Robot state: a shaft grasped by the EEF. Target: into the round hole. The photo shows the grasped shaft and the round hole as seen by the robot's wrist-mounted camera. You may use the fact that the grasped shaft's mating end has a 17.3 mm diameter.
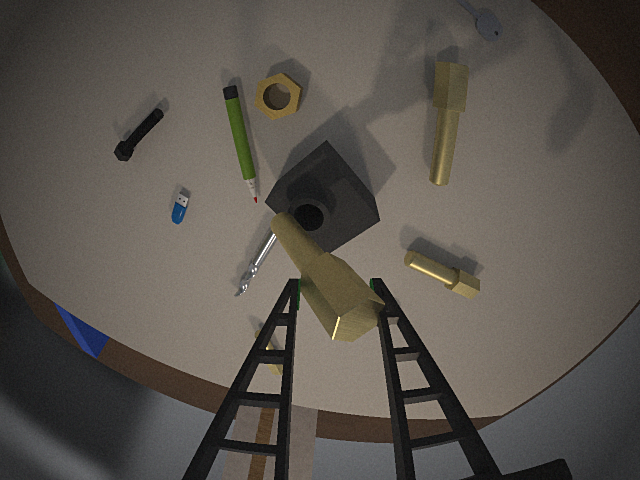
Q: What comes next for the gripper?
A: Swing the shaft's tail end 29° to the left and 12° away from the viewer, pivoting on its leading end. Shift the shaft 1.73 cm to the right and 0.60 cm toward the viewer. Then guide it straight in.
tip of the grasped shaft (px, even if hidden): [281, 222]
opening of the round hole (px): [308, 218]
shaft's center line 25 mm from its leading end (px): [294, 239]
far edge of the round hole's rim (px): [304, 230]
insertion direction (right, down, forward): [0.07, -0.56, 0.83]
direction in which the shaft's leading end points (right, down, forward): [-0.44, -0.48, 0.76]
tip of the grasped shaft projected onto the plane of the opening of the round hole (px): [283, 217]
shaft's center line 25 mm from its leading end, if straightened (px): [273, 242]
